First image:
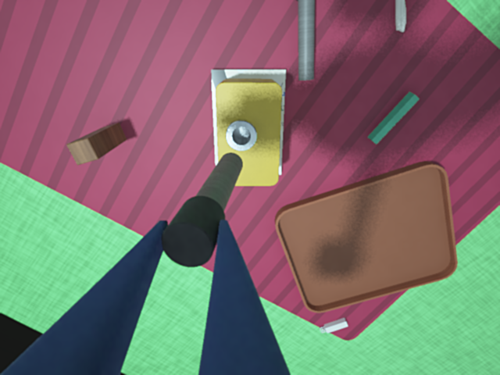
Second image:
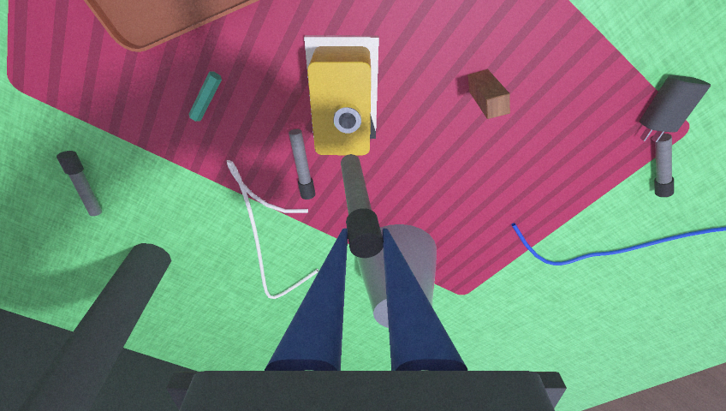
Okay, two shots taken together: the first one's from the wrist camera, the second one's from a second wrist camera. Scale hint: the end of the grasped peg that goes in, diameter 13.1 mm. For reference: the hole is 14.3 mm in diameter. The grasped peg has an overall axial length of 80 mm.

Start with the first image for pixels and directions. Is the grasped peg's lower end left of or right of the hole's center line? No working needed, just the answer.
Left
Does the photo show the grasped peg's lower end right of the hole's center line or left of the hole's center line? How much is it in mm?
Left, 4 mm
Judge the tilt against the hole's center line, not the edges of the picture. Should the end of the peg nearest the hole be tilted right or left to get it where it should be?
left
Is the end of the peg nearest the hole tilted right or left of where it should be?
right
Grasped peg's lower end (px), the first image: (231, 163)
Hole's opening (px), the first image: (241, 136)
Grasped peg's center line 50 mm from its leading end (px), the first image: (209, 204)
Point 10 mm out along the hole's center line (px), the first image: (241, 139)
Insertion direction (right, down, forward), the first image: [-0.01, -0.39, 0.92]
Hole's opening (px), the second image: (347, 120)
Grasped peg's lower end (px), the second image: (350, 162)
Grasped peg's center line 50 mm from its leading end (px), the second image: (359, 208)
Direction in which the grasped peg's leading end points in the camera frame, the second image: [-0.13, -0.61, 0.78]
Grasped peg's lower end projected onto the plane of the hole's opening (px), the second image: (352, 120)
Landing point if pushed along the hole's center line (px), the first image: (235, 136)
